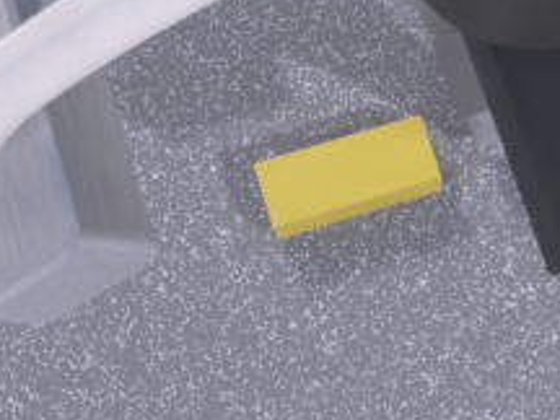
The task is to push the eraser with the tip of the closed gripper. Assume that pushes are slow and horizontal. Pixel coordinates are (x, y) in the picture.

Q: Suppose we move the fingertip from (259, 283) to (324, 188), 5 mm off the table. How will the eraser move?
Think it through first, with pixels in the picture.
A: In the picture, it goes mostly up.
The center of mass is at (348, 177).
The push's line passes left of the center of mass.
Pushing up, left of the center of mass, turns it clockwise.
Answer: It slides, and turns clockwise by about 20° (seen from above).
